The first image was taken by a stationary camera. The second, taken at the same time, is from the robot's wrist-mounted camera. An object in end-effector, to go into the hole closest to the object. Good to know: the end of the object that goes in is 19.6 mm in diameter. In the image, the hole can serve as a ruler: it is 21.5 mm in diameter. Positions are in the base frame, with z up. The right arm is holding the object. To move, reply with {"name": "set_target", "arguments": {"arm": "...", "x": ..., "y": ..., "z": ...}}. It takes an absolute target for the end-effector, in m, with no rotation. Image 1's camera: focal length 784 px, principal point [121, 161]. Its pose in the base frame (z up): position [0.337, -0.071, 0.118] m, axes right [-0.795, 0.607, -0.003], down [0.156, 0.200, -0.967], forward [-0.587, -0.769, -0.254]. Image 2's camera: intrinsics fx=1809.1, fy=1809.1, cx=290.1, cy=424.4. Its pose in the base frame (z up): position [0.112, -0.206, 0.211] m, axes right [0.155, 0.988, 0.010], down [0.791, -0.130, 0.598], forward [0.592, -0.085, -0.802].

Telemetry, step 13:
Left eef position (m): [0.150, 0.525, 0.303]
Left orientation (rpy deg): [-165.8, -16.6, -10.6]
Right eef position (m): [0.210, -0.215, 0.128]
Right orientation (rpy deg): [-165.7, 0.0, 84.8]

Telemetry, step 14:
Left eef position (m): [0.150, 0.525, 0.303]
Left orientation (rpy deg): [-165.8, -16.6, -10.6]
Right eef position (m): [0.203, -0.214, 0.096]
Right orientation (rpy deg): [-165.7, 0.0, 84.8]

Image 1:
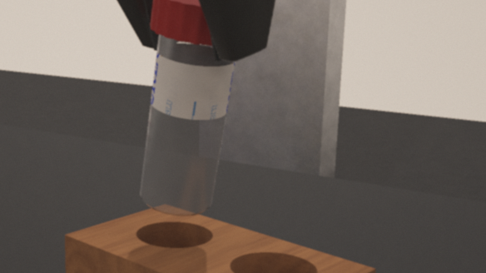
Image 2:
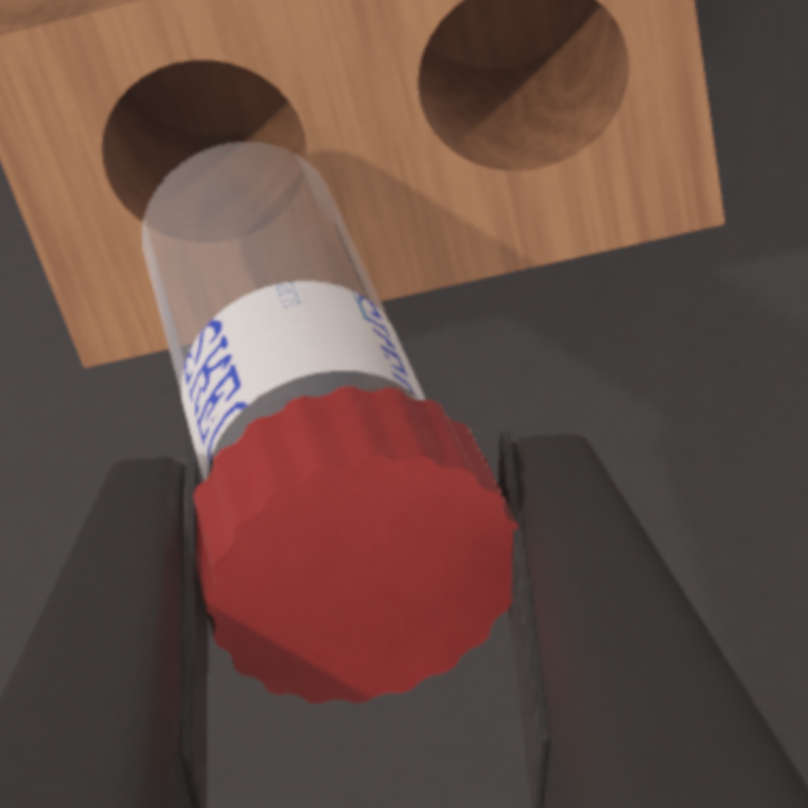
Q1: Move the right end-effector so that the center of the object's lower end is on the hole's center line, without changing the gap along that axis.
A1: {"name": "set_target", "arguments": {"arm": "right", "x": 0.200, "y": -0.217, "z": 0.096}}
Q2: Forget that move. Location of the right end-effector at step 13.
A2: [0.210, -0.215, 0.128]
